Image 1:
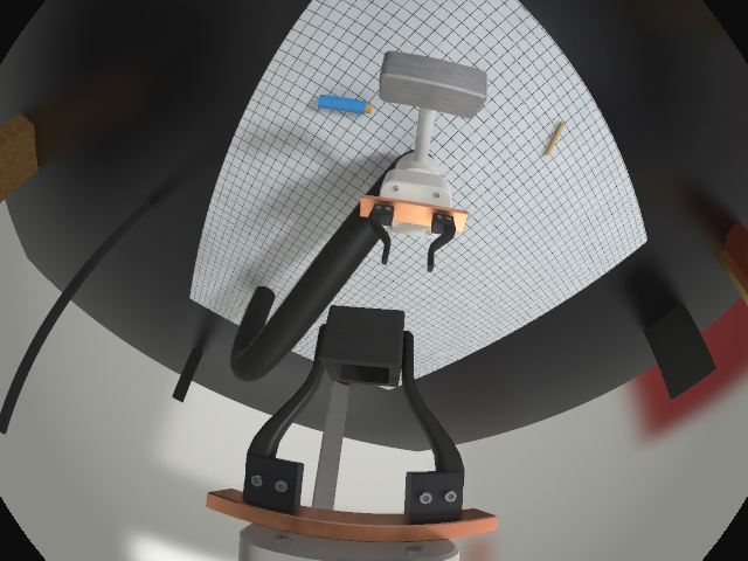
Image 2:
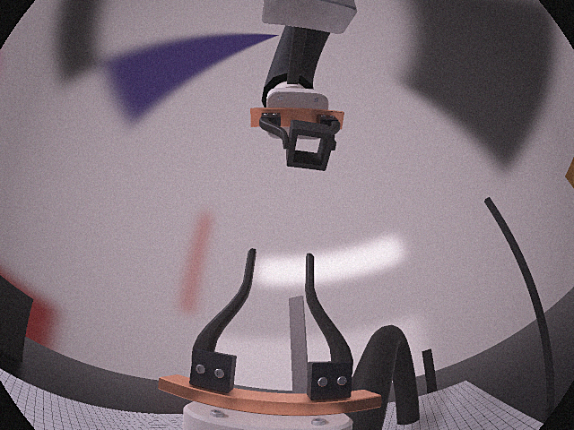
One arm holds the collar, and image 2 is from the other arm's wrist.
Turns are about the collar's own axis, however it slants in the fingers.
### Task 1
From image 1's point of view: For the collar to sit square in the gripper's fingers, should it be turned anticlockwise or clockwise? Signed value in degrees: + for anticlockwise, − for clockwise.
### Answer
-6
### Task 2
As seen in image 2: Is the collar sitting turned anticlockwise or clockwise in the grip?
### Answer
clockwise
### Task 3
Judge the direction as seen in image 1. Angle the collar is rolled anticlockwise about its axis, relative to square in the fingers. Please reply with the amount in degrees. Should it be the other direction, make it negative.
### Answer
6
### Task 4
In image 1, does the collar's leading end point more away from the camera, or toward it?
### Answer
away
